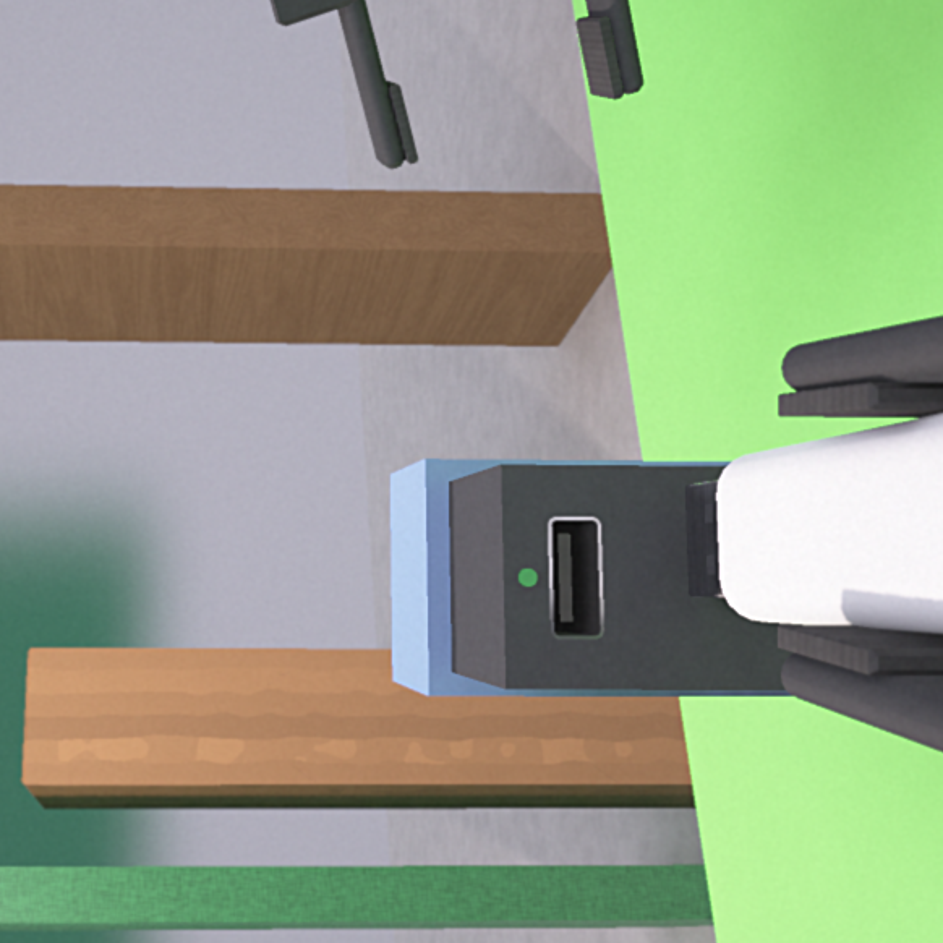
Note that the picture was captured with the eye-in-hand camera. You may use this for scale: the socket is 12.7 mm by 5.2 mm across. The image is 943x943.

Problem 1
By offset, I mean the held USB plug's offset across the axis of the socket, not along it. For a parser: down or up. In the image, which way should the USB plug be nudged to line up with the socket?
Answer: down

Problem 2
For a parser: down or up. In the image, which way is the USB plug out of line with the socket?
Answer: up

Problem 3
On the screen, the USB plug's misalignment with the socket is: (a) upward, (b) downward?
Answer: (a) upward

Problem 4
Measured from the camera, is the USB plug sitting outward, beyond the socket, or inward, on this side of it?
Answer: Outward

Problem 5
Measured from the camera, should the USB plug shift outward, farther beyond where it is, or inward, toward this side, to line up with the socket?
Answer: Inward

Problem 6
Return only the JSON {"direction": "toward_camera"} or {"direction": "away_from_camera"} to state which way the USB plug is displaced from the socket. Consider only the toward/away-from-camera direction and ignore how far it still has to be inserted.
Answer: {"direction": "away_from_camera"}
